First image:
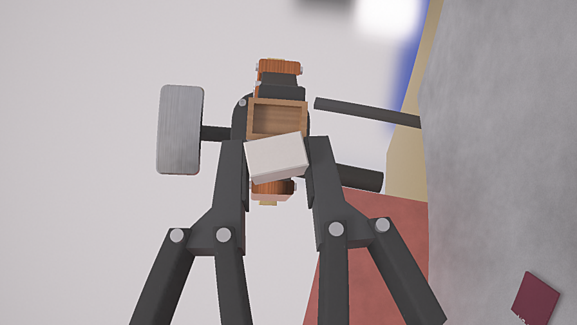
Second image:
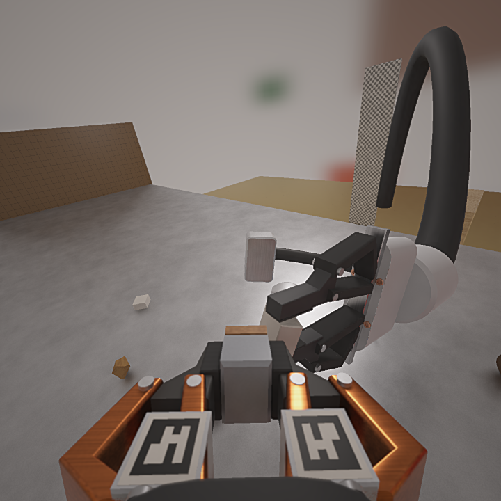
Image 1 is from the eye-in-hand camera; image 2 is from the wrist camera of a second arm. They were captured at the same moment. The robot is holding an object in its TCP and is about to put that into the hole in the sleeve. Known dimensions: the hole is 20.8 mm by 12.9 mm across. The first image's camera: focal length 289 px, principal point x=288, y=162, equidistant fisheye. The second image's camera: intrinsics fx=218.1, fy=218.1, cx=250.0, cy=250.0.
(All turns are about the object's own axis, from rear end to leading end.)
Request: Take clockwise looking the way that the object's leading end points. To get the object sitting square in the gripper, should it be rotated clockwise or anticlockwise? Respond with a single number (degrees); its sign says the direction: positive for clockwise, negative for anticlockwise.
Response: +9
